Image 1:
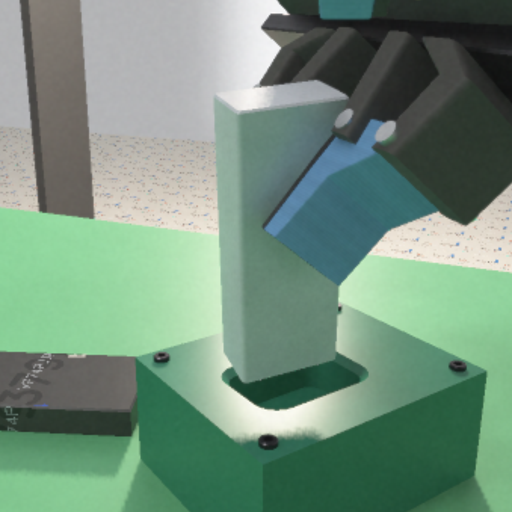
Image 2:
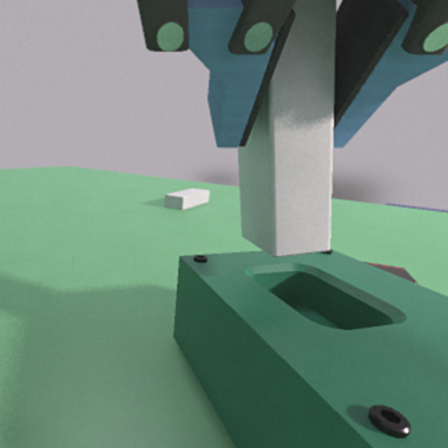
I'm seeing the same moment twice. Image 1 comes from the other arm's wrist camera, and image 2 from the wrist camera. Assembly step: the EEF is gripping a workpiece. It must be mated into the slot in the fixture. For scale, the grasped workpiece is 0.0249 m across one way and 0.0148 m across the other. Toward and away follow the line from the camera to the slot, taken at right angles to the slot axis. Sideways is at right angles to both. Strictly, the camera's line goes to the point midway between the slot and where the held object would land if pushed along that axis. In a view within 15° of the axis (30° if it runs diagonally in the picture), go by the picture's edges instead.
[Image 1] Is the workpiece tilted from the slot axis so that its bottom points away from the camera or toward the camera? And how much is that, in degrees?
10° away
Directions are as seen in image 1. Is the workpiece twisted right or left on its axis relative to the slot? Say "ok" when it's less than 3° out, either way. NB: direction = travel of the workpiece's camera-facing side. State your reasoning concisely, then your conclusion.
Across its bottom, its midline runs from [234, 367] to [321, 344]
Matched to the slot, that would run from [239, 373] to [315, 339]
So it's rolled about 13° left
Answer: Left
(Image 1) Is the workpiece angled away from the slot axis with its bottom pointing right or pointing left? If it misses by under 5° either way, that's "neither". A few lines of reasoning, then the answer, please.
Bottom at [279, 355]
50 mm back along its center line: [280, 169]
If it were straight, that would be at [282, 158]
The difference has a component of 2.0 px left
At about 4.5 px/mm, that's 2.0 / 4.5 = 0.4 mm
Its top leans asin(0.4 / 50) = 0° that way
Answer: neither
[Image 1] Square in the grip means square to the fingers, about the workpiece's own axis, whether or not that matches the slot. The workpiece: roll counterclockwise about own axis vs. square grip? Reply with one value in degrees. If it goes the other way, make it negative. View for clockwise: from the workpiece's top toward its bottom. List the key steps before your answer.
Across its bottom, its midline runs from [234, 367] to [321, 344]
Square in the fingers, that would run from [234, 367] to [321, 344]
So it's rolled about 0°
Answer: 0
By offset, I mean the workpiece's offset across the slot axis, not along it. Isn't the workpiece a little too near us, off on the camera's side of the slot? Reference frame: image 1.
Yes
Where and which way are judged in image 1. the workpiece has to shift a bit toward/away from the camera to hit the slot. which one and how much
away, 10.3 mm
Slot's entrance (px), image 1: [295, 374]
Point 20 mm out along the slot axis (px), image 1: [297, 305]
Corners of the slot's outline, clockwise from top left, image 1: [221, 374], [314, 344], [368, 374], [271, 410]
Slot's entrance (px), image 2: [313, 289]
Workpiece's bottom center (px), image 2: [280, 243]
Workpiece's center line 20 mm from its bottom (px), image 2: [279, 173]
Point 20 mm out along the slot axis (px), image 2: [330, 218]
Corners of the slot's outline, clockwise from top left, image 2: [245, 269], [305, 264], [406, 316], [327, 326]
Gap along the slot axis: 10.5 mm
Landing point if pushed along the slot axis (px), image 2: [274, 276]
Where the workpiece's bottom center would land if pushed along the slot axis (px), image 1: [278, 393]
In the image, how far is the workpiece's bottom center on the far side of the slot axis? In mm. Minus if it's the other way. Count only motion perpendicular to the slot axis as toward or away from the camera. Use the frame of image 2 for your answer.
3.5
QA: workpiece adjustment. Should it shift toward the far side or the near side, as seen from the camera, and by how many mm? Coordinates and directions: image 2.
Near side, 3.5 mm
